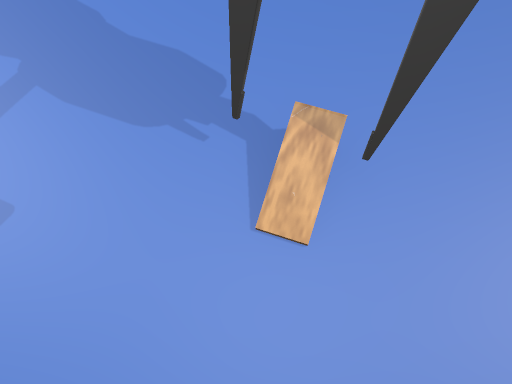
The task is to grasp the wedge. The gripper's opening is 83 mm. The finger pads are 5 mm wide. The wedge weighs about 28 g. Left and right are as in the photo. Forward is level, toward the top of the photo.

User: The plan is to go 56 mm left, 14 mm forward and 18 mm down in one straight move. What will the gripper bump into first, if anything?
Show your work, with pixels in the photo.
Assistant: Path of the gripper's tip: [299, 137] to [215, 134]
Height above the table: 21 mm to 4 mm
After 18 mm, a finger hits the wedge at [334, 157].
Answer: The wedge
